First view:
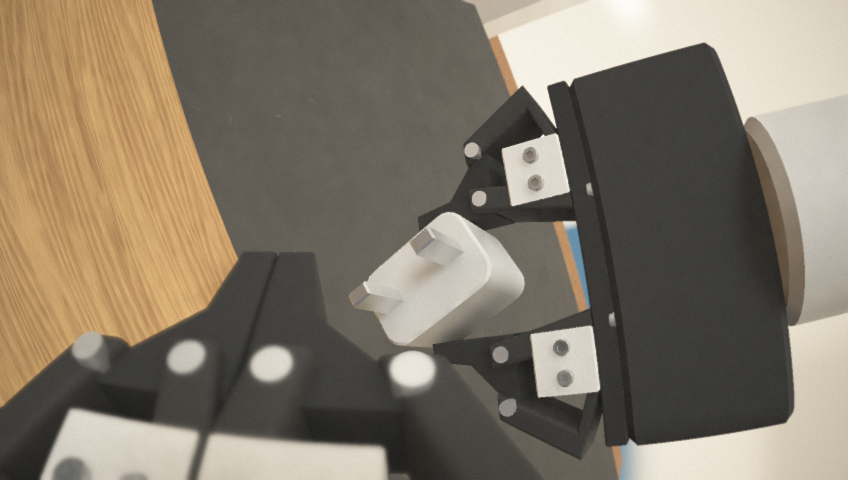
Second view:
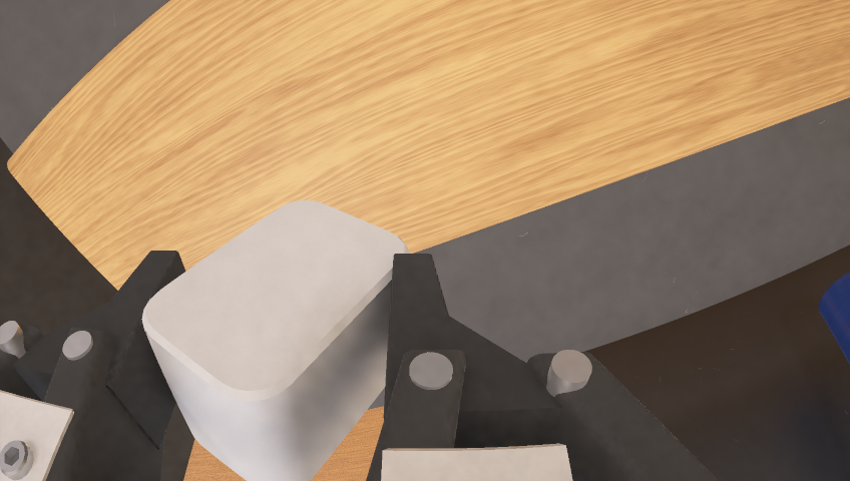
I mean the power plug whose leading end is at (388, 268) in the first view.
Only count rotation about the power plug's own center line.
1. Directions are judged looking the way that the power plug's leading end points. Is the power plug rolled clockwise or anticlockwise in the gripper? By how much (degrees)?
28 deg clockwise
